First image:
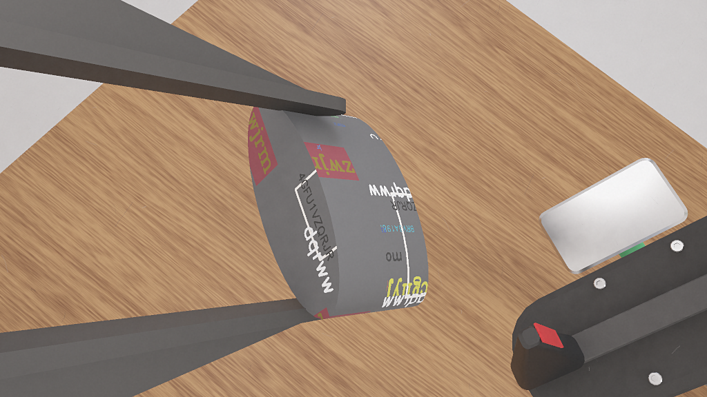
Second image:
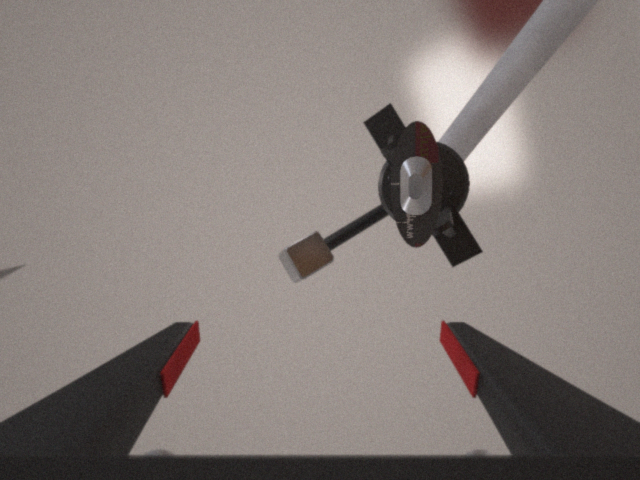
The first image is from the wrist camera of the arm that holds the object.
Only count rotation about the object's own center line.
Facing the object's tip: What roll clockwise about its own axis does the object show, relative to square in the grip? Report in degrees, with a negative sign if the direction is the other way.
30.9
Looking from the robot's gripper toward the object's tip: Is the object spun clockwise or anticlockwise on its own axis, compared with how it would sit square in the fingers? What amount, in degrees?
anticlockwise, 30.9°
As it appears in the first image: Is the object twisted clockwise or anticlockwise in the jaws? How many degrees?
anticlockwise, 30.9°
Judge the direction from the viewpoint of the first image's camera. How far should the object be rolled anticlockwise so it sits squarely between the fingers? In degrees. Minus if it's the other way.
-30.9
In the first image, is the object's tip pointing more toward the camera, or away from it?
away
